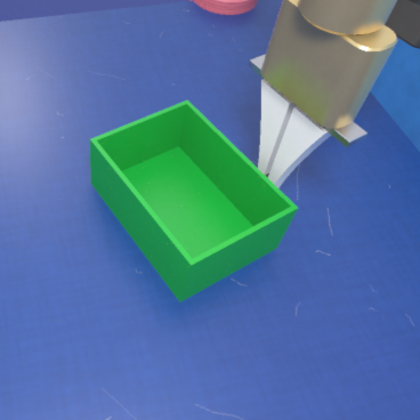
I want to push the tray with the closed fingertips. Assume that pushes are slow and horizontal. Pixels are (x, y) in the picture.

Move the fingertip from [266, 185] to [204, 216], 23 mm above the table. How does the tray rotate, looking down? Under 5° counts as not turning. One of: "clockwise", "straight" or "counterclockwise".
clockwise
